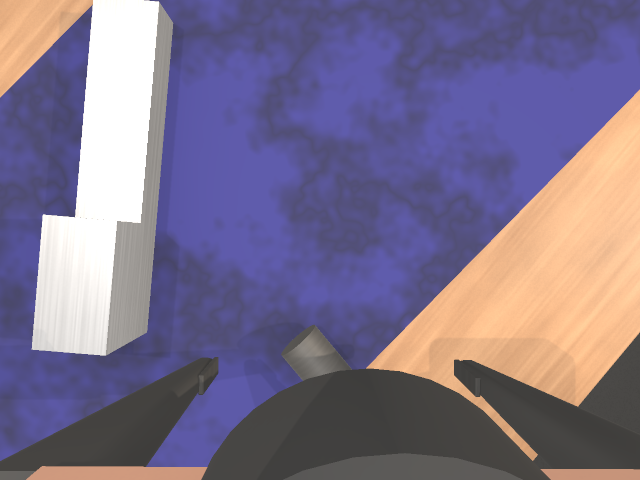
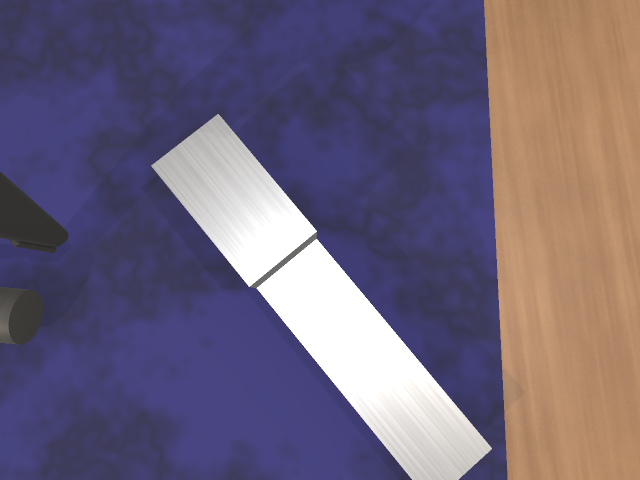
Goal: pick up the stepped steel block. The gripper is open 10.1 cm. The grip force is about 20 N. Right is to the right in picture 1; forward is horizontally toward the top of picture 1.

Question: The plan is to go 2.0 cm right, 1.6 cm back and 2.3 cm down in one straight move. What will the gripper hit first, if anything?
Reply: Nothing
